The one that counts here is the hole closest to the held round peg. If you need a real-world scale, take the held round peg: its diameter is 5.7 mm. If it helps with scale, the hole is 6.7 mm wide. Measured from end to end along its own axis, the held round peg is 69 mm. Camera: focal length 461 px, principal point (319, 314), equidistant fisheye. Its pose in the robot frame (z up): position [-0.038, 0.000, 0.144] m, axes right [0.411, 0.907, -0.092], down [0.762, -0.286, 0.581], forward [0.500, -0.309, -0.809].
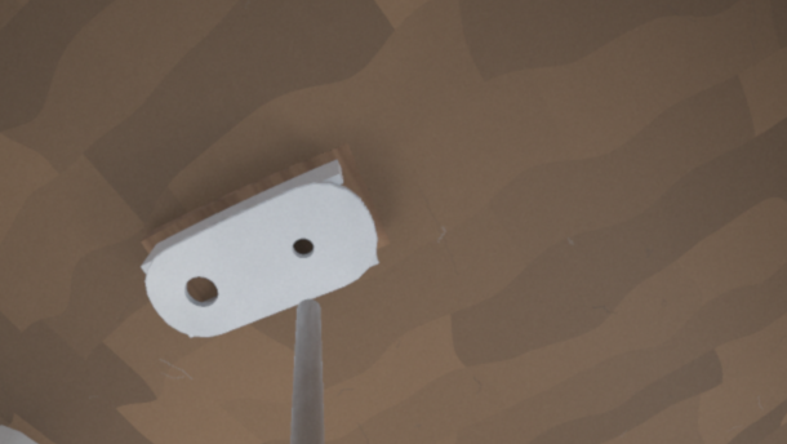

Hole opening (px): (303, 248)
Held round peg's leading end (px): (308, 309)
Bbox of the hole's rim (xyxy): [292, 238, 314, 258]
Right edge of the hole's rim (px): (314, 249)
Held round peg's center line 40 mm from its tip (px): (307, 429)
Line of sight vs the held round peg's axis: 30.7°
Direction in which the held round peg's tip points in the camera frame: [-0.01, -0.52, 0.85]
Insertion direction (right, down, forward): [0.00, -0.55, 0.84]
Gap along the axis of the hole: 31 mm
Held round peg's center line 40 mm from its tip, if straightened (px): (304, 434)
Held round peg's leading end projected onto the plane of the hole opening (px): (310, 253)
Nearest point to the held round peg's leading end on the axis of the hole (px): (299, 303)
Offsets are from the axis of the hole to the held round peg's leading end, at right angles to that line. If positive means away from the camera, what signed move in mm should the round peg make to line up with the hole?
-1 mm
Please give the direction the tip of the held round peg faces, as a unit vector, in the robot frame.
[0.02, -0.13, -0.99]
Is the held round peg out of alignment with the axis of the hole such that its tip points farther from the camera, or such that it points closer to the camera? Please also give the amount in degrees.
Farther, 1.9°
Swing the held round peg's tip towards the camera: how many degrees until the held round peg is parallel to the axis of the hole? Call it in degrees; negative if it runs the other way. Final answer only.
+1.9
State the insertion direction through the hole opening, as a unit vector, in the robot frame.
[0.00, -0.10, -0.99]
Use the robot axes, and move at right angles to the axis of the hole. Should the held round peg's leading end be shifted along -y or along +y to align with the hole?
-y
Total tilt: 2.1°
